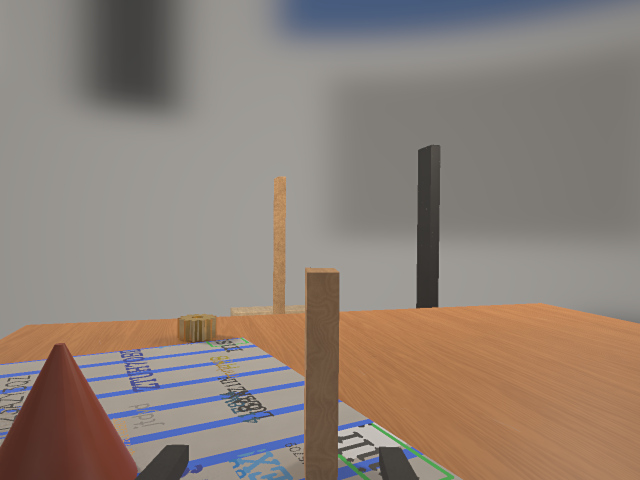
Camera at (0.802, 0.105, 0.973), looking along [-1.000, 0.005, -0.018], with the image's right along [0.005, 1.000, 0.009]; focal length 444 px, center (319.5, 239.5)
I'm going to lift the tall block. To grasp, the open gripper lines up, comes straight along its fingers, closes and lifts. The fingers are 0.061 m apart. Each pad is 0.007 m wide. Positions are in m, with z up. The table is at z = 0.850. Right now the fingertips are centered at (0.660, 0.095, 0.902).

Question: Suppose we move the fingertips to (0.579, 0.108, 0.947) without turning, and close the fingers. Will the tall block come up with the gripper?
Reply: Yes
